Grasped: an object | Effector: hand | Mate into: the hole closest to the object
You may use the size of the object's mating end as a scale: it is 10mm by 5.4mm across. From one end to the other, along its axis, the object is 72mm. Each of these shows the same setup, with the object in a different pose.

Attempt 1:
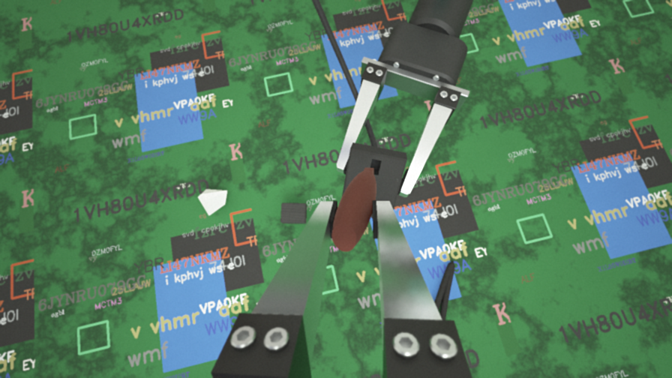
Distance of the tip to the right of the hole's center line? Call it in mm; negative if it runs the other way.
-3
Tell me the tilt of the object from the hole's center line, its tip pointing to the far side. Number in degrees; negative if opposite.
0.1
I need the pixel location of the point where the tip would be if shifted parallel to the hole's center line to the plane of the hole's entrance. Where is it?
(372, 161)
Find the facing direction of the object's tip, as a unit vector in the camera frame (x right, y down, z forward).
[0.25, -0.40, 0.88]

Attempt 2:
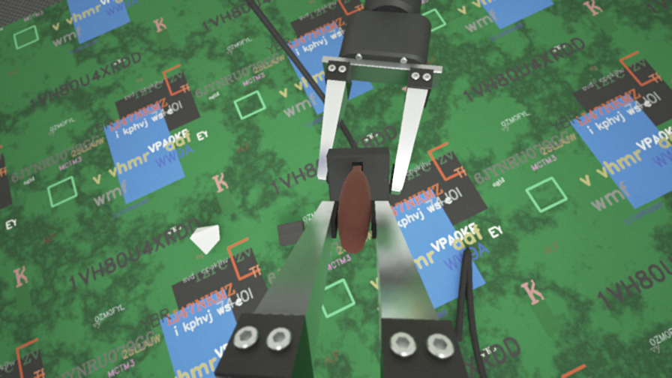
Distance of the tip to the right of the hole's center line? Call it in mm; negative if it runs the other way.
0
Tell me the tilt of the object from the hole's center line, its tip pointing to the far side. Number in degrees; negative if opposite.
0.0
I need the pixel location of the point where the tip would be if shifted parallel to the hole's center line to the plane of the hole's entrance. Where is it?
(357, 170)
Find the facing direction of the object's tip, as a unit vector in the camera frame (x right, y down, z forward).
[0.09, -0.43, 0.90]

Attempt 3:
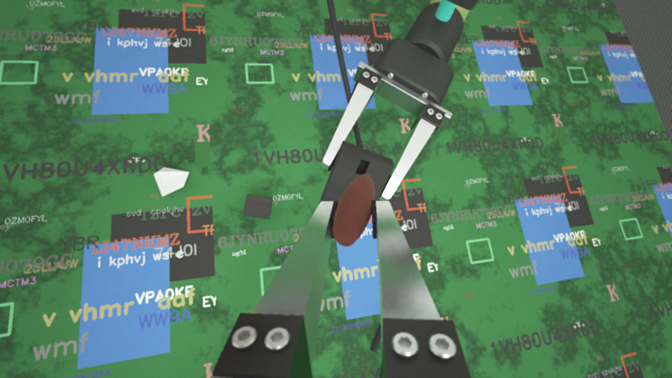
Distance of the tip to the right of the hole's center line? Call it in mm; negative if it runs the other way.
2
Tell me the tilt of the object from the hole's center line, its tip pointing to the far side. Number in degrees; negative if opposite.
4.1
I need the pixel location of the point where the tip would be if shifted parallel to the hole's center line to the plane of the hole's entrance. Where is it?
(366, 168)
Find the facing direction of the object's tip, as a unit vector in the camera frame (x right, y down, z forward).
[0.22, -0.31, 0.92]

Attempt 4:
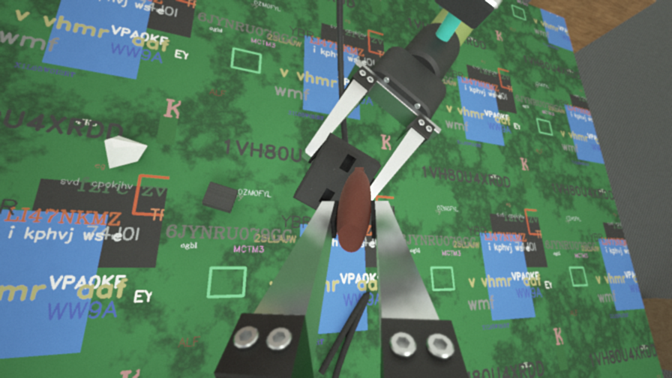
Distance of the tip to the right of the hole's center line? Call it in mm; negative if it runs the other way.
7
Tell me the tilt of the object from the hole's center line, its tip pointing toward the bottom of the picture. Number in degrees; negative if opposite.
-7.1
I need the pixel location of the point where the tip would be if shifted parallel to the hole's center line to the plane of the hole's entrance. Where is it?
(358, 169)
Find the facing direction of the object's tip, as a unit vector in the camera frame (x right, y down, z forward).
[0.12, -0.41, 0.90]

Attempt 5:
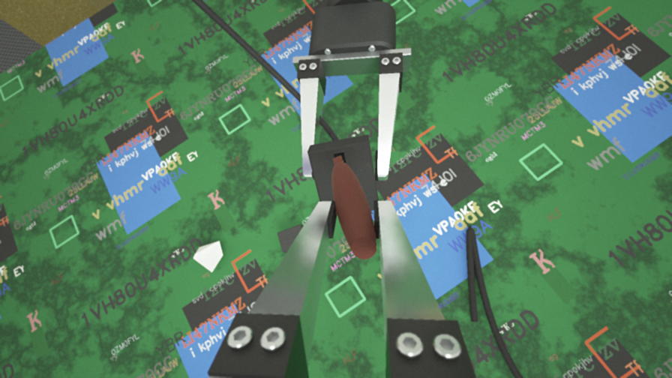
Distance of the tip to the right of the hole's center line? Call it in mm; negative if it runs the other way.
0
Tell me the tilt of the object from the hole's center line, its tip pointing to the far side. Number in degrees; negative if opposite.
-9.3
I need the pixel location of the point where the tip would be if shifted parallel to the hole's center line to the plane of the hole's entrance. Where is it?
(339, 158)
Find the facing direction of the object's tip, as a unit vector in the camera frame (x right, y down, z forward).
[-0.14, -0.57, 0.81]

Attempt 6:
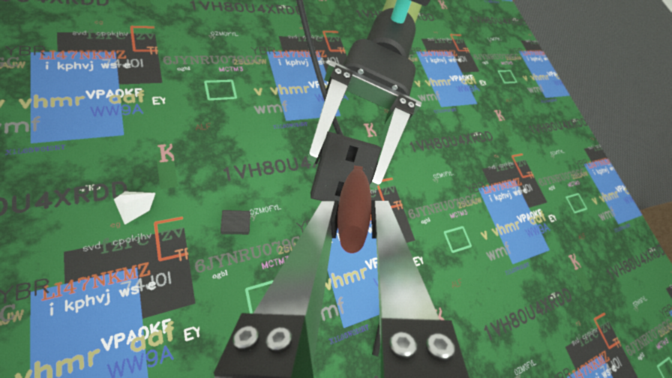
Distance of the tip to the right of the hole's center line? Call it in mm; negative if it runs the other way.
-1
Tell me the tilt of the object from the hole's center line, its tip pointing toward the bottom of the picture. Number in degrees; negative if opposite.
-9.4
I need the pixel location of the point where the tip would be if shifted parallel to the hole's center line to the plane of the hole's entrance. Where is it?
(350, 163)
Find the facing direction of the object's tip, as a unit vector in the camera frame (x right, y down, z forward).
[0.09, -0.43, 0.90]

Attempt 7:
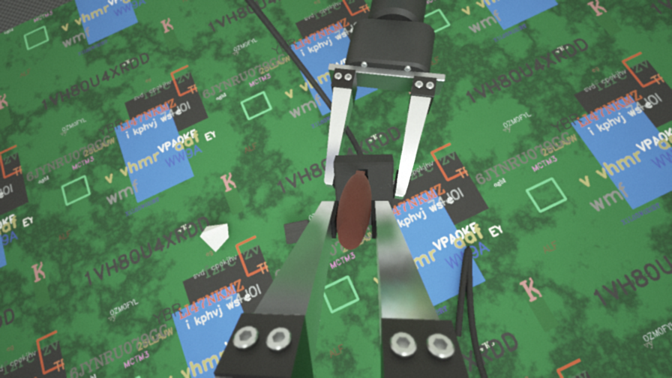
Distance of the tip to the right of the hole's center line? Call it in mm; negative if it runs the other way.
-2
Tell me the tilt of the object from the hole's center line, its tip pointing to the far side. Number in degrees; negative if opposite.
5.9
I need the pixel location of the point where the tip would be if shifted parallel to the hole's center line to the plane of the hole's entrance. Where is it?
(360, 170)
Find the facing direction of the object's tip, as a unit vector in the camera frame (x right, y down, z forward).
[0.13, -0.36, 0.92]

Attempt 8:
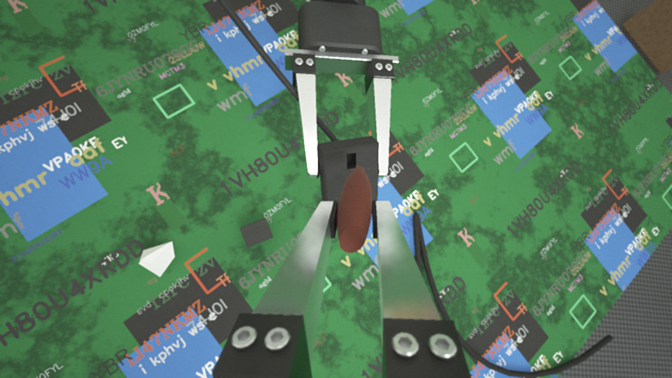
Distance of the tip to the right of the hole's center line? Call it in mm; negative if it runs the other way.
-2
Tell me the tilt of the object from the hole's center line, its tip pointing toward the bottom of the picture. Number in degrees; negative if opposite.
3.6
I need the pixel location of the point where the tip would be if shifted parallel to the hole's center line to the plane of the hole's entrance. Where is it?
(348, 161)
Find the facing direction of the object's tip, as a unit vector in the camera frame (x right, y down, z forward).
[0.09, -0.43, 0.90]
